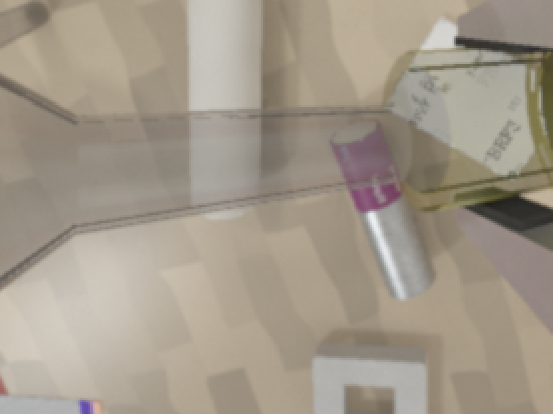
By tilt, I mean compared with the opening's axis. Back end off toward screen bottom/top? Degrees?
Toward screen top, 2°
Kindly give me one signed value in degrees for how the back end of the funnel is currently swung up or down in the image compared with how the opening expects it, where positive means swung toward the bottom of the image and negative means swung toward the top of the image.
-2°
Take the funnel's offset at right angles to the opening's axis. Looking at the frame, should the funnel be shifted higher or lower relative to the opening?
Higher
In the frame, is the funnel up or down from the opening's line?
It's down from the line in the frame.
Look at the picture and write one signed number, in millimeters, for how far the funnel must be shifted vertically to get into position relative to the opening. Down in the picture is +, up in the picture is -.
-1.3 mm
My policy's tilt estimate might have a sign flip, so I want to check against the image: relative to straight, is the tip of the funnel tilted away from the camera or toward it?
The tip is tilted toward the camera.
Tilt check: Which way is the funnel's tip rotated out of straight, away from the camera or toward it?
The tip is rotated 3° toward the camera.
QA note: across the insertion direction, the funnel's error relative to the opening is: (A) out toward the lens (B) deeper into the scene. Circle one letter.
B
